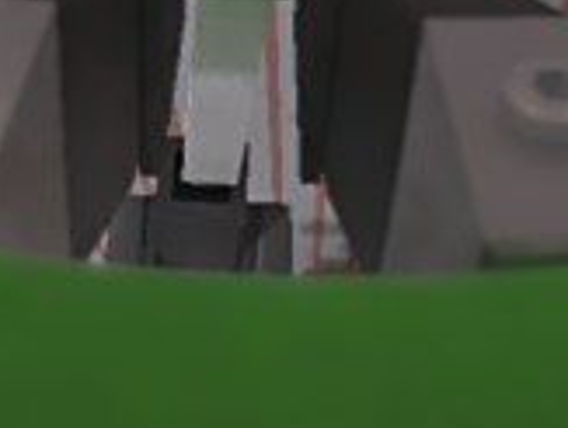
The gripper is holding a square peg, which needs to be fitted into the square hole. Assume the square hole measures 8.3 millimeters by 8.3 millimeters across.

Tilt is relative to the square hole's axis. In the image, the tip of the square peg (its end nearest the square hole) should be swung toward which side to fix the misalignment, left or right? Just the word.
right

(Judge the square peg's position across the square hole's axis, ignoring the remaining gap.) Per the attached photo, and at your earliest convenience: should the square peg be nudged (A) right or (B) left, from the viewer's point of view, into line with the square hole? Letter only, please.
B

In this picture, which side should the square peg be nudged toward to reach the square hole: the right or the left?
It should be nudged toward the left.

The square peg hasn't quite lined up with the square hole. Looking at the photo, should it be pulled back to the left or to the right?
It should be pulled back to the left.
